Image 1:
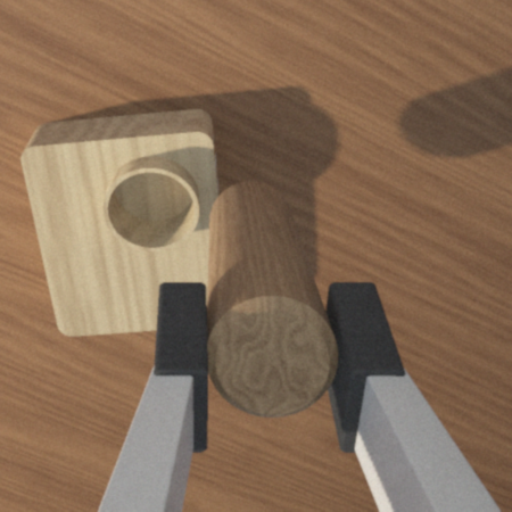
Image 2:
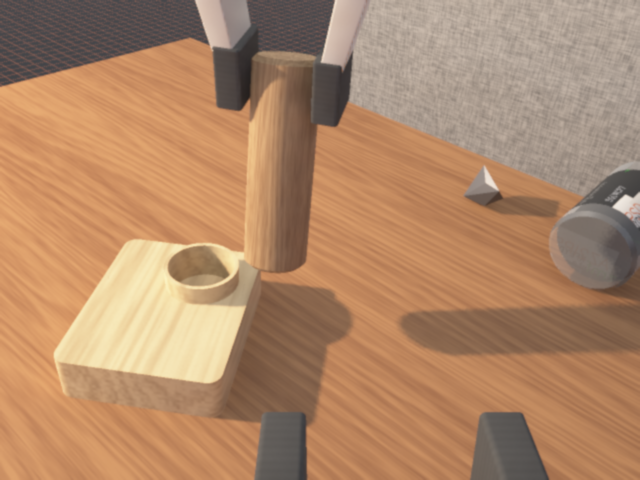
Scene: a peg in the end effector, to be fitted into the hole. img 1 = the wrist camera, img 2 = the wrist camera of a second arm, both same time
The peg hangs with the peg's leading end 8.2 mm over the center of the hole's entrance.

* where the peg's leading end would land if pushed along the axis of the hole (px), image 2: (274, 276)
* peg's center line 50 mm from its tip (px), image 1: (260, 286)
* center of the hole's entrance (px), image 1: (151, 211)
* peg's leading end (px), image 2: (275, 261)
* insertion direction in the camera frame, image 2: [-0.06, 0.81, 0.58]
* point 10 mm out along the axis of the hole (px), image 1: (148, 227)
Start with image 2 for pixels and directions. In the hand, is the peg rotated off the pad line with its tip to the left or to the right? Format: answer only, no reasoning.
right
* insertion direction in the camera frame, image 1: [0.02, -0.37, 0.93]
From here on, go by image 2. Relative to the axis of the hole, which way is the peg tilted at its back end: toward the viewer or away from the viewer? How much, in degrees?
away, 12 degrees
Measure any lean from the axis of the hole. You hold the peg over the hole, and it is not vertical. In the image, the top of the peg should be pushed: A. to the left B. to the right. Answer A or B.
A
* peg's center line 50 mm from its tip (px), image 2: (282, 147)
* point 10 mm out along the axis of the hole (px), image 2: (200, 246)
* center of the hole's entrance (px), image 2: (201, 265)
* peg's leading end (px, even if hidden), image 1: (250, 219)
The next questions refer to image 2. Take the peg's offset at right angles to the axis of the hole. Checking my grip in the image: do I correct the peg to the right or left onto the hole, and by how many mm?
Left, 31.7 mm
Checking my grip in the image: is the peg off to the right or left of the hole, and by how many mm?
Right, 31.7 mm
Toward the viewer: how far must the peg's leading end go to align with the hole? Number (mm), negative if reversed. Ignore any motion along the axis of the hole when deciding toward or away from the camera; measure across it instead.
-9.4
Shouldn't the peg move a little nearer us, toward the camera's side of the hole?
No
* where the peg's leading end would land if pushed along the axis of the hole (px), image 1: (248, 206)
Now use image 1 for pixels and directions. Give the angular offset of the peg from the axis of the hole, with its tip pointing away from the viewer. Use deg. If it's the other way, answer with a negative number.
13
